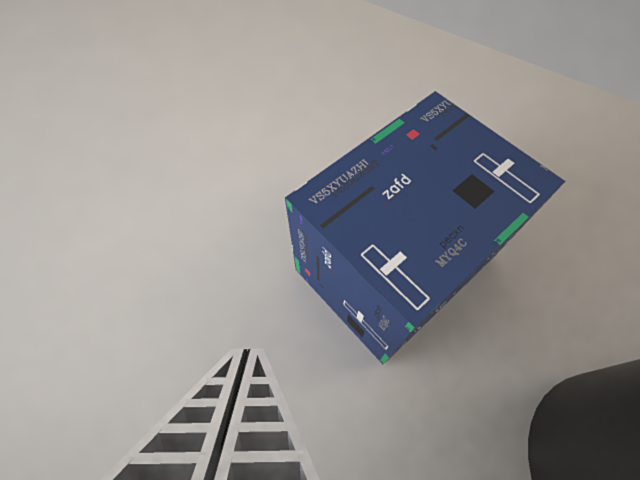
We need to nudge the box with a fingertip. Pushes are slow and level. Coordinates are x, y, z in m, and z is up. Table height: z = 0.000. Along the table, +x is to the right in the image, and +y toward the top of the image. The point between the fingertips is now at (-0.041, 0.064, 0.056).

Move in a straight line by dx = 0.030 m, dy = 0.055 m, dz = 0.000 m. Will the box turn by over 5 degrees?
Yes
